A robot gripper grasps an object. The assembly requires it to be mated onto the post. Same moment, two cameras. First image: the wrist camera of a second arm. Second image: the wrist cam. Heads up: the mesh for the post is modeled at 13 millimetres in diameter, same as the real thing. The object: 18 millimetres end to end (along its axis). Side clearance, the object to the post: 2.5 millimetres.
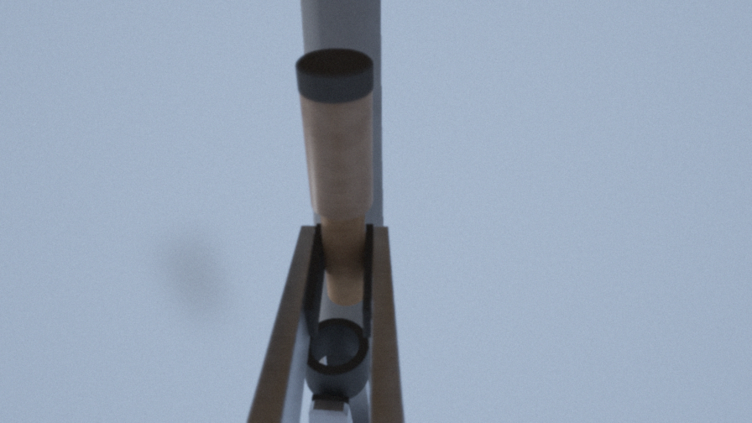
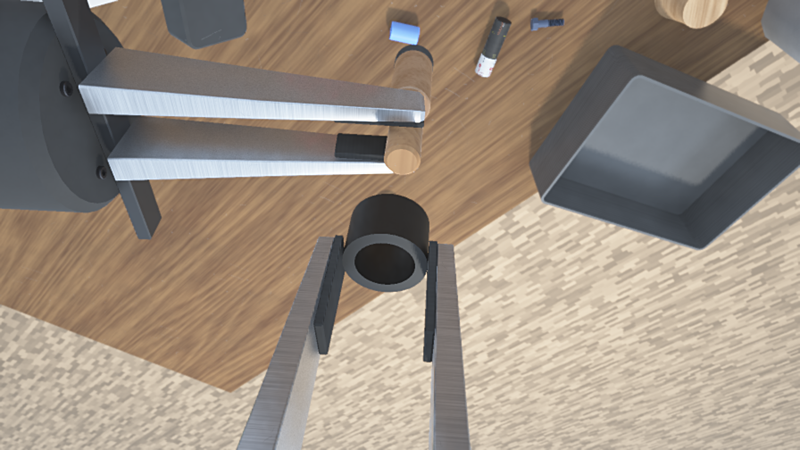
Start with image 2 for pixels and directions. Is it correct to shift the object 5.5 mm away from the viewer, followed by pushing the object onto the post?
Not yet. That move goes the wrong way. Move the object 5.5 mm toward the viewer. Then guide it straight on.
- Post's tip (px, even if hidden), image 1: [347, 293]
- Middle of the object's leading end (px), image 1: [334, 344]
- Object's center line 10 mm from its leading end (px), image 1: [336, 360]
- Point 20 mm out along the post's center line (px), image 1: [349, 330]
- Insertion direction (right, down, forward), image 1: [0.00, -0.79, -0.62]
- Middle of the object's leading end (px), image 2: [390, 223]
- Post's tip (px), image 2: [401, 161]
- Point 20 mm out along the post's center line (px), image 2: [397, 198]
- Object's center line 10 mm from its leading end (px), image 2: [387, 245]
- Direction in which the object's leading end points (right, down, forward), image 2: [0.08, -0.68, 0.73]
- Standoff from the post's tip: 26.5 mm
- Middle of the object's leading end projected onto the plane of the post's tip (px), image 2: [396, 173]
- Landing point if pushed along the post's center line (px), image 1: [330, 296]
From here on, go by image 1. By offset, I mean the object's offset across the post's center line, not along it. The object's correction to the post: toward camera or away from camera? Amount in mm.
Away from camera, 0.7 mm.
